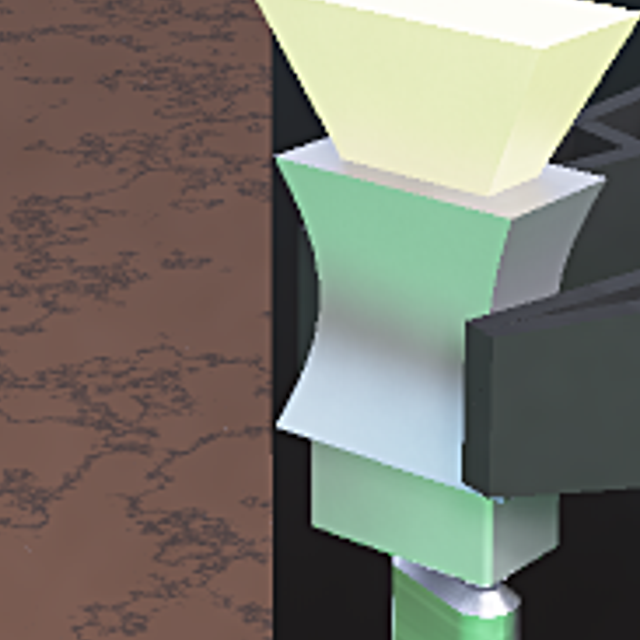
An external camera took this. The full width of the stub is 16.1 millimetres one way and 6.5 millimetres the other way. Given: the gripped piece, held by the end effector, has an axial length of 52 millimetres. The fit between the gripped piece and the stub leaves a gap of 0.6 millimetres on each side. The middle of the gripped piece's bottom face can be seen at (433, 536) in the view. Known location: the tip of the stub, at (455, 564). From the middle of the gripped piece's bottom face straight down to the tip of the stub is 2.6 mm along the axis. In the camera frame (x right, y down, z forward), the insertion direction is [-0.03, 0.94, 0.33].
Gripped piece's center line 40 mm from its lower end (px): (440, 127)
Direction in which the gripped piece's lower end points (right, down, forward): [-0.03, 0.94, 0.33]
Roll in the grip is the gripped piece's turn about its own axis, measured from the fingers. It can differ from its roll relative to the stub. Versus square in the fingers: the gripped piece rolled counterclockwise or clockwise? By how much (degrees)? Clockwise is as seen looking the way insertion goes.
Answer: Counterclockwise, 19 degrees
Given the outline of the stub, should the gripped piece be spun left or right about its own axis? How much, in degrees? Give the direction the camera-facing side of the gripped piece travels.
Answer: Left, 19 degrees
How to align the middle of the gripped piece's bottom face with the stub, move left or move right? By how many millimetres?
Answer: Right, 2.2 mm
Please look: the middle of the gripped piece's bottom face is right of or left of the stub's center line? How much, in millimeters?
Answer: Left, 2.2 mm
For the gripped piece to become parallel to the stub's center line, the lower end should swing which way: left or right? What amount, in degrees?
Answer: 0 degrees
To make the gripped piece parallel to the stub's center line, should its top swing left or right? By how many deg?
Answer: 0 degrees
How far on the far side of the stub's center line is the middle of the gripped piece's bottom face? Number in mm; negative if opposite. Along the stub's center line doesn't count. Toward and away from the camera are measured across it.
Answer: 0.6
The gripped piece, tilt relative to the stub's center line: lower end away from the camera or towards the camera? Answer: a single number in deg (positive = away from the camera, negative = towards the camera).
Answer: 0
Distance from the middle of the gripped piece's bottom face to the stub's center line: 2.3 mm
